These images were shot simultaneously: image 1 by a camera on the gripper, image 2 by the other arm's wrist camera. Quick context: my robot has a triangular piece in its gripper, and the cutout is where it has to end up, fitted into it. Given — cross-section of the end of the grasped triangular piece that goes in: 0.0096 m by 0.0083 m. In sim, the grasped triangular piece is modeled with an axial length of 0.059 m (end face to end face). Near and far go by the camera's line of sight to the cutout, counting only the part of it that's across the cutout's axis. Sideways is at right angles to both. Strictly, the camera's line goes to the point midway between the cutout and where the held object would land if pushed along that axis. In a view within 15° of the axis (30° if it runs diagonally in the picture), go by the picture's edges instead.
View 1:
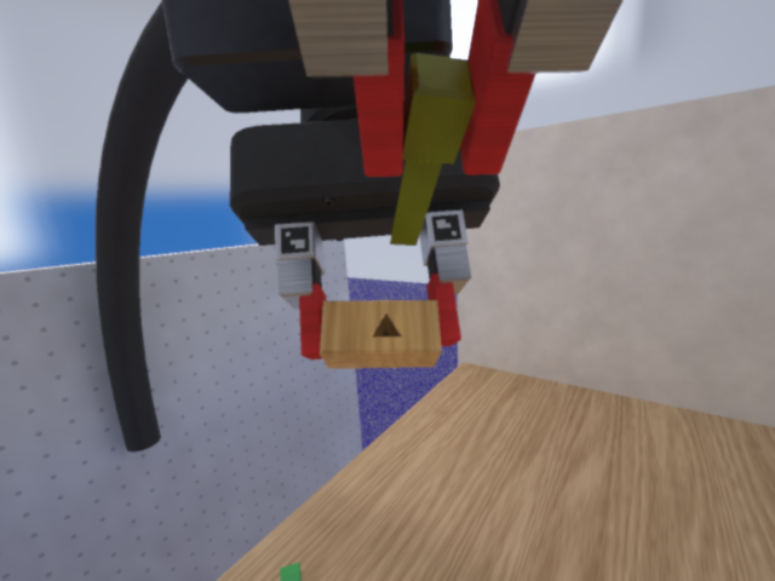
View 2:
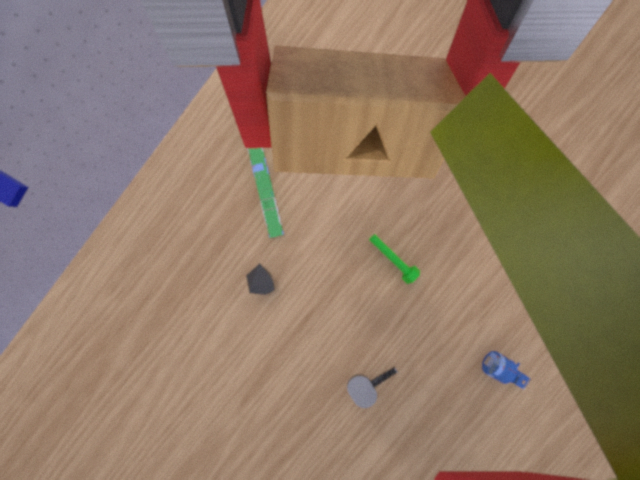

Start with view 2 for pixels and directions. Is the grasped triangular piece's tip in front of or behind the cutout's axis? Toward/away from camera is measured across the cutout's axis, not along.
In front
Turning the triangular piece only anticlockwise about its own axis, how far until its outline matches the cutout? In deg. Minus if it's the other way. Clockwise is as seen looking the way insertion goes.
0
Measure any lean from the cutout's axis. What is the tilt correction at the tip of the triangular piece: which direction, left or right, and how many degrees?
Right, 5°
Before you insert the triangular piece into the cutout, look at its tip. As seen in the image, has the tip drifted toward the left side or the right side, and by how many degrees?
The left side, 5 degrees
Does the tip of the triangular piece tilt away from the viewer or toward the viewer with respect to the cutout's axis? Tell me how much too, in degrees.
2° toward
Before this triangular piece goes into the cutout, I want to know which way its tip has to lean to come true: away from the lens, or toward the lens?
Away from the lens
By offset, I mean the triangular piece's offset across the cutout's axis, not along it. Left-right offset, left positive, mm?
-18.0 mm
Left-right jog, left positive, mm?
18.0 mm
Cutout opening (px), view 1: [386, 328]
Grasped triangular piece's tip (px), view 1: [402, 238]
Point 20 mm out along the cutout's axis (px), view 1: [386, 308]
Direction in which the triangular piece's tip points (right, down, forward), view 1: [-0.12, 0.42, 0.90]
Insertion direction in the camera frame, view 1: [-0.03, 0.41, 0.91]
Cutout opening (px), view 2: [370, 149]
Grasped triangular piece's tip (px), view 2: [468, 114]
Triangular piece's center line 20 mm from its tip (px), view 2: [545, 222]
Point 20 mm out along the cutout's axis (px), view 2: [380, 206]
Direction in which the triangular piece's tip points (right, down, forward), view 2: [-0.12, -0.82, 0.56]
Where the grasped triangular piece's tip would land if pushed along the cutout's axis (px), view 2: [428, 40]
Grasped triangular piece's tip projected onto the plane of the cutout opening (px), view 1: [399, 272]
